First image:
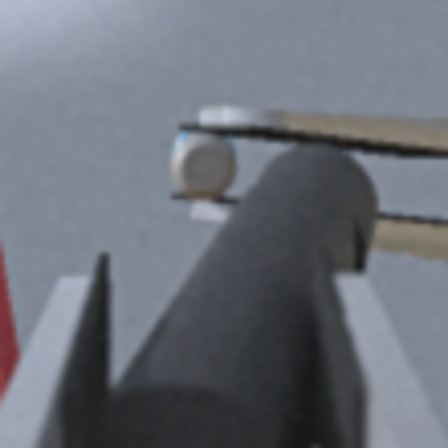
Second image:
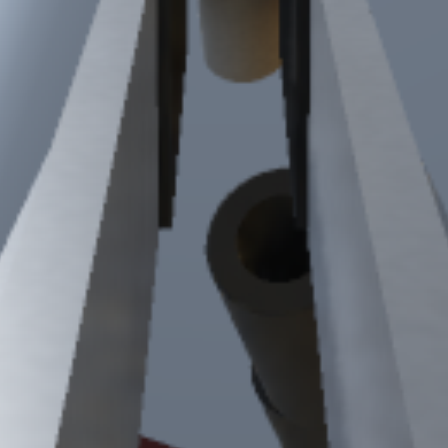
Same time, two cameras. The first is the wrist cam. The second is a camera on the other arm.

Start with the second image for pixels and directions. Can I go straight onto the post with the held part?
Not yet. Swing the held part's back end 9 degrees left and 7 degrees toward the camera, pivoting on its leading end. Shift the held part 2.1 mm left and 12.4 mm away from the camera. Then slide it straight on.
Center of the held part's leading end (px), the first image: [314, 206]
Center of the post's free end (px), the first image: [204, 168]
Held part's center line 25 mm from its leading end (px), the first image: [293, 256]
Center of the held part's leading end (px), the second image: [281, 237]
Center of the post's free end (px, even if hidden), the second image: [245, 58]
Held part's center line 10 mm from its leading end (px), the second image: [302, 289]
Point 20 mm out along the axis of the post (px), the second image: [256, 196]
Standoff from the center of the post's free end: 9.2 mm
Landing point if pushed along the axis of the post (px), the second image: [277, 170]
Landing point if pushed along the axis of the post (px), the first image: [309, 202]
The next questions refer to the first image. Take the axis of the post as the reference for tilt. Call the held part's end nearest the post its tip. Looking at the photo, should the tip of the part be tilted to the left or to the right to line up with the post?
To the left.
